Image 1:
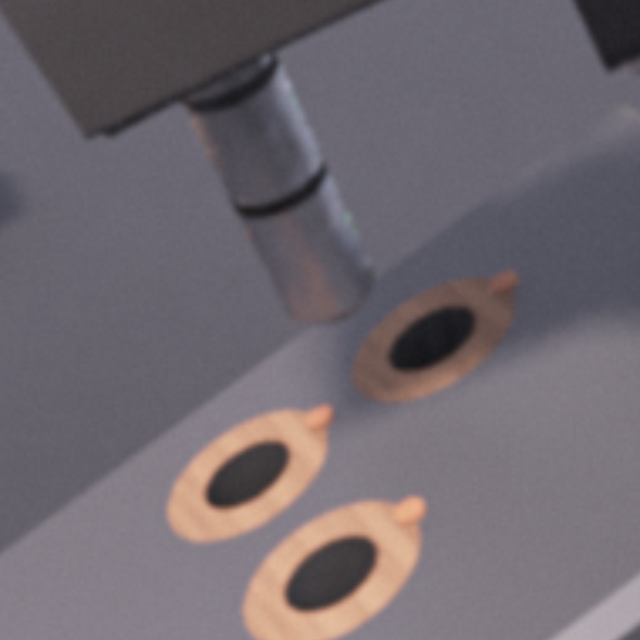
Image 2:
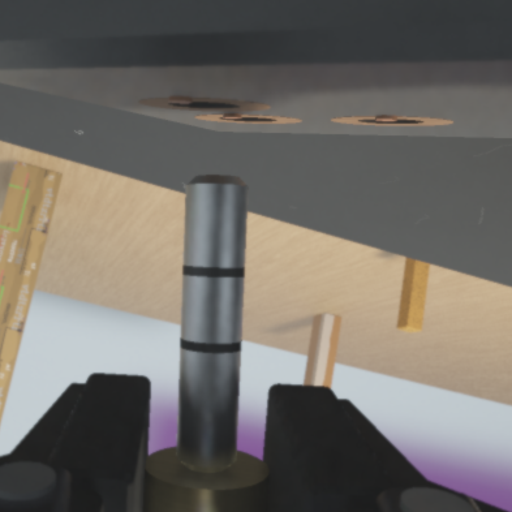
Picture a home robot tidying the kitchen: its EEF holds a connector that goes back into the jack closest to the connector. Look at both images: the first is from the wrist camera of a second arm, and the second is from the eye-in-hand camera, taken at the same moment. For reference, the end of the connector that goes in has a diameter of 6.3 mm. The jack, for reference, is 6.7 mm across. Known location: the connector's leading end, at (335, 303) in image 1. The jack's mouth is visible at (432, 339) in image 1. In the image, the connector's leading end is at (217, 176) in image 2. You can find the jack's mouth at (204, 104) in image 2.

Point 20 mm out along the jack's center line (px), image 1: (286, 91)
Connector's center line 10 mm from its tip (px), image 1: (274, 174)
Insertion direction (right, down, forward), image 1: [0.42, 0.62, 0.66]
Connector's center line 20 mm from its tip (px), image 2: (209, 371)
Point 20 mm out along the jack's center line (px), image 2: (191, 313)
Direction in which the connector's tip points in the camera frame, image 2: [0.03, -1.00, -0.09]
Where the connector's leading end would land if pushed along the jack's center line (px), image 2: (221, 109)
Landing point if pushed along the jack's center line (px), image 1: (382, 379)
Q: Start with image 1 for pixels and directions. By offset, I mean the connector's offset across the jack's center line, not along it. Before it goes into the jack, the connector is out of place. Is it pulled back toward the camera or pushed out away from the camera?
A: Pulled back
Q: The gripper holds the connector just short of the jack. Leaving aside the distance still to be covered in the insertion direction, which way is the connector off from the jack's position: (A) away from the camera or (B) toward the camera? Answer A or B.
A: B
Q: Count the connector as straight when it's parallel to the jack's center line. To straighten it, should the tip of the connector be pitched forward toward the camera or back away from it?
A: The tip should be pitched forward toward the camera.
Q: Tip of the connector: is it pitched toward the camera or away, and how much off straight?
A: Away, 2°
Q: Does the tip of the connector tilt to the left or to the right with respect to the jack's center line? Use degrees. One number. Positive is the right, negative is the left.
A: -6
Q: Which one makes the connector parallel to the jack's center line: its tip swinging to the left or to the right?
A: Right
